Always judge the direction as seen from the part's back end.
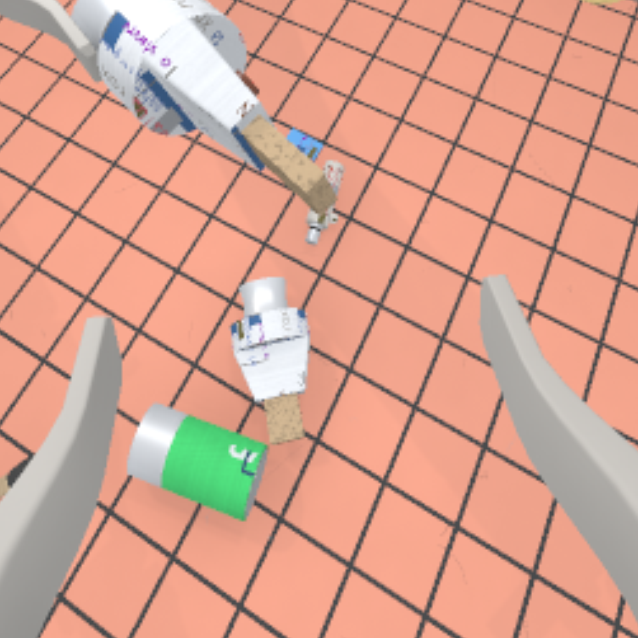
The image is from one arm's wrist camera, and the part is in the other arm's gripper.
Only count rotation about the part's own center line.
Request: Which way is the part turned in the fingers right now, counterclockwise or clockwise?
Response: Clockwise
